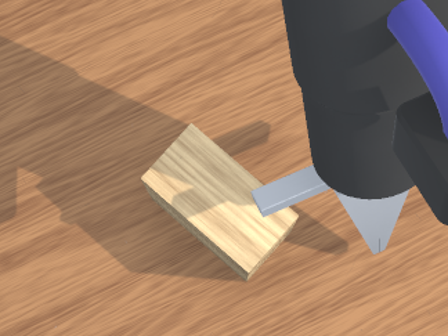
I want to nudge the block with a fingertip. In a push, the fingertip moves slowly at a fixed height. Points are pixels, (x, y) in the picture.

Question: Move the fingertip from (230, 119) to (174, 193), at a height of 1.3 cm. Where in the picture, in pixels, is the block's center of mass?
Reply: (220, 206)

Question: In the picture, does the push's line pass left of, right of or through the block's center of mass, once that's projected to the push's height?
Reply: Left of it

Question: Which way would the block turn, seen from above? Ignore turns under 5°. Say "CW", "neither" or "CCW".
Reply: CCW
